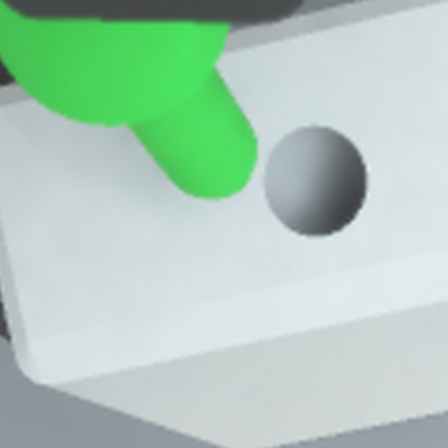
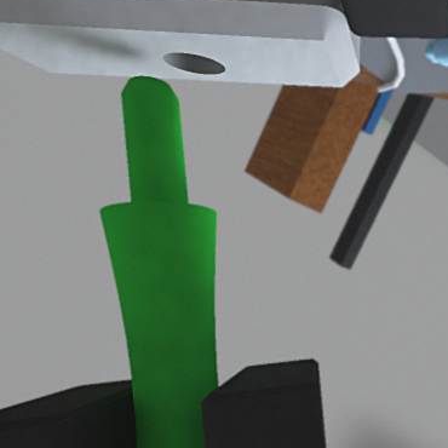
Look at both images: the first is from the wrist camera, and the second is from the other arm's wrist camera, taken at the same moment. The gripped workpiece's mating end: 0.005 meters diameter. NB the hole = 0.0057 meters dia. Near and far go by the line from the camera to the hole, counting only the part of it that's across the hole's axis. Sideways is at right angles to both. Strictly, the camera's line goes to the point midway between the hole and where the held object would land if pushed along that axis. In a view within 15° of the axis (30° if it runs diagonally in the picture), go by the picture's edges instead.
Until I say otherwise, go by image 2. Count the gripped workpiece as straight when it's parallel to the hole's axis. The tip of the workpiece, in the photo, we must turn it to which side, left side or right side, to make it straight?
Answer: right
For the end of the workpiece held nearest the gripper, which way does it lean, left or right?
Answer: right
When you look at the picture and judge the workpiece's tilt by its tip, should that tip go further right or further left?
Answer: The tip should go further right.
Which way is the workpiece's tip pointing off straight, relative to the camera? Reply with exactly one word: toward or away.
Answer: away
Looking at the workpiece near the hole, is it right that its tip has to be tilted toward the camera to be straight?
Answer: Yes
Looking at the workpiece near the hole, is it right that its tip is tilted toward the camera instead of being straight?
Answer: No
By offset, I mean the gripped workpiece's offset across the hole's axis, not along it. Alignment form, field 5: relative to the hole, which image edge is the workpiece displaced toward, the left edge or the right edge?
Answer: Left edge
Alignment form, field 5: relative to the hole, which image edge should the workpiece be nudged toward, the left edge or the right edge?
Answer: Right edge
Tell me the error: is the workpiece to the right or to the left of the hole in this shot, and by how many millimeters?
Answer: To the left, 4.1 millimeters
